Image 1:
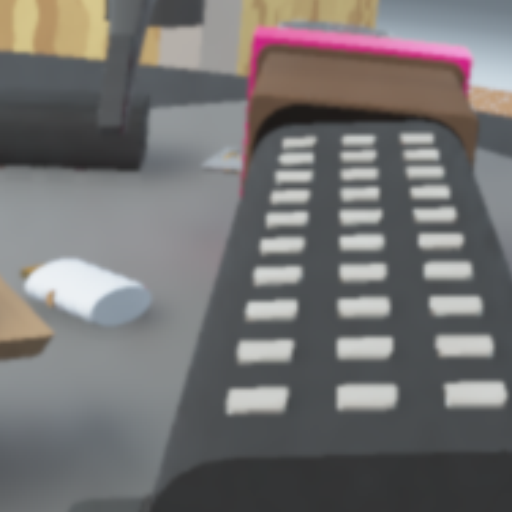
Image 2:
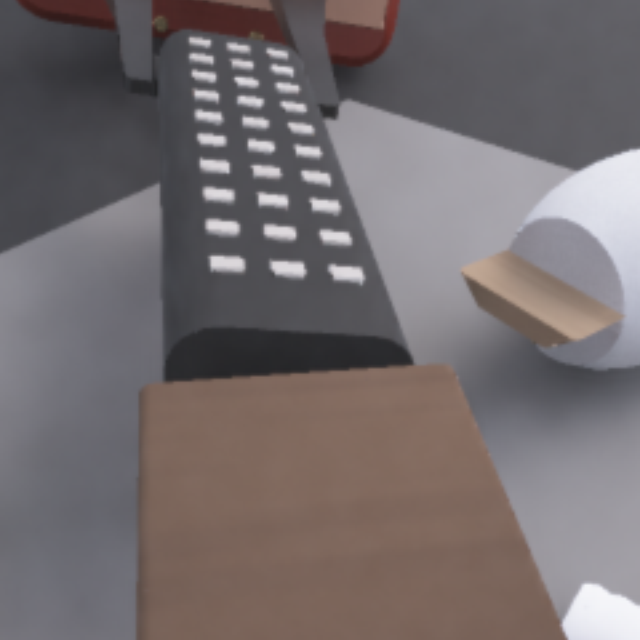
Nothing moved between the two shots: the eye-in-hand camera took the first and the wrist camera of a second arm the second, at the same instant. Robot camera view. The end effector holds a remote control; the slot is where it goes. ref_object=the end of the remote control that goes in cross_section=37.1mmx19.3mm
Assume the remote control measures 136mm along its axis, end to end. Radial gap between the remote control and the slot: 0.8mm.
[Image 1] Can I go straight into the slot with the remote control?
No. Roll the remote control 8 degrees clockwise, as seen from its rear end. Then slide it straight in.

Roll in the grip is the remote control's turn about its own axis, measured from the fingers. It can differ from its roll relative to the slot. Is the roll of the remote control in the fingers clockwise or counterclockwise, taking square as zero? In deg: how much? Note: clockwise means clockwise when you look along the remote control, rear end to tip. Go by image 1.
0 degrees

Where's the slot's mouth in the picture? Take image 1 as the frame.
[359, 165]

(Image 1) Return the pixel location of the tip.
[359, 177]

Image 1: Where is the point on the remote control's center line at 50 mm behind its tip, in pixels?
[362, 259]

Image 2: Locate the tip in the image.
[293, 387]

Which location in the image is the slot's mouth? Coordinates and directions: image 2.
[302, 440]

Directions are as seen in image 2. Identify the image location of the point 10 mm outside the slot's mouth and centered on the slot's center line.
[294, 396]

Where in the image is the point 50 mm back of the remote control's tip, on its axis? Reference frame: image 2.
[262, 230]

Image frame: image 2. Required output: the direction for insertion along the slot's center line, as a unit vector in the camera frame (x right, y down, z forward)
[0.20, 0.69, -0.69]

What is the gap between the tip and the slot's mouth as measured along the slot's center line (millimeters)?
11.7 mm

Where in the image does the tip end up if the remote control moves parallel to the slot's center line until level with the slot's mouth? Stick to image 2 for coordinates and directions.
[302, 438]

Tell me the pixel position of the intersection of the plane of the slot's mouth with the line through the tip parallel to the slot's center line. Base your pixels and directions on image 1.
[359, 163]
